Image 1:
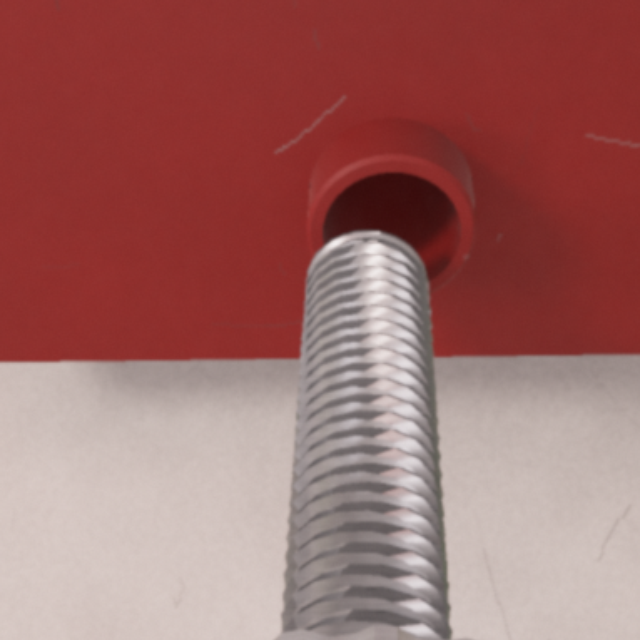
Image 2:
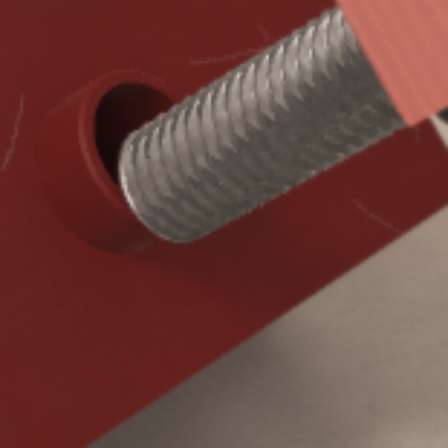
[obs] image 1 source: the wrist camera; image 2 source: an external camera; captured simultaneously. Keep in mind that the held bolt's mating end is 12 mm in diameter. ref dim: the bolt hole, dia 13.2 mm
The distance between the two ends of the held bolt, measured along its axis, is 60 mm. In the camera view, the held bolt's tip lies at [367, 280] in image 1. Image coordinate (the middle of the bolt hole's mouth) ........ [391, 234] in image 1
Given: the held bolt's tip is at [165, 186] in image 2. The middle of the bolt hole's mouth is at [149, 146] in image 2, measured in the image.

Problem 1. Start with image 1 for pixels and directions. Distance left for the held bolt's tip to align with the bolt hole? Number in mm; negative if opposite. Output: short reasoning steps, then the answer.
Tip at [367, 280], bolt hole at [391, 234]
Gap along the axis ≈ 1.6 mm
Pushed straight in, it lands at [367, 270]
Its miss has a component of 24.9 px left
Scale that way ≈ 10.36 px/mm
Offset = 24.9 / 10.36 = 2.4 mm
Answer: -2.4

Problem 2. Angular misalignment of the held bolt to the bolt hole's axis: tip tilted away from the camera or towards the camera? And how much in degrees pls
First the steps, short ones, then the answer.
If it were straight, the held bolt would be seen about 35° from end-on
It's seen about 35° from end-on
Its rear end leans 35 - 35 = 0°
Answer: 0°

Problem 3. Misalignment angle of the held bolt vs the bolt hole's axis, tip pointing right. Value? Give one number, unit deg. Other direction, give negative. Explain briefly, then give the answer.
Tip at [367, 280]
30 mm back along its center line: [366, 507]
If it were straight, that would be at [366, 507]
The difference has a component of 0.0 px left
At about 13.01 px/mm, that's 0.0 / 13.01 = 0.0 mm
Its rear end leans asin(0.0 / 30) = 0° that way
Answer: 0

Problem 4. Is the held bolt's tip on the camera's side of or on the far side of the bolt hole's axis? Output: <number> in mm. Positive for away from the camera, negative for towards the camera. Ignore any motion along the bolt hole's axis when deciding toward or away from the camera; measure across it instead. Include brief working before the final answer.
Image 1: tip at [367, 280], bolt hole at [391, 234]
Image 2: tip at [165, 186], bolt hole at [149, 146]
Let g be the gap along the axis, d the offset away from image 1's camera, and s the offset to the right in image 1
s ≈ -2.4 mm
In image 1 it looks 4.2 mm out along the axis: 0.54 g + 0.84 d + 0.02 s = 4.2
In image 2 it looks -0.7 mm out along the axis: 0.71 g - 0.03 d + 0.7 s = -0.7
Solving: g = 1.6 mm, d = 4.1 mm
Answer: 4.1
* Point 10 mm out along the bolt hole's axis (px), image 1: [393, 296]
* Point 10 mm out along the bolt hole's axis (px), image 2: [215, 105]
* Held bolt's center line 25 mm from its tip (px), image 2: [343, 81]
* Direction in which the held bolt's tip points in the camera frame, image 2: [-0.62, 0.44, 0.65]
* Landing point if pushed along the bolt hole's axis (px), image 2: [154, 192]

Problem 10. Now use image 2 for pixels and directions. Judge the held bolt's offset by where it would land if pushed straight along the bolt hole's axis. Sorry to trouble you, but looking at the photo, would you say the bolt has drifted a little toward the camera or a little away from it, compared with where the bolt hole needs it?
toward

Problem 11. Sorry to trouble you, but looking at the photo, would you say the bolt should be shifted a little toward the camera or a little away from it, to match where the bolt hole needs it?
away
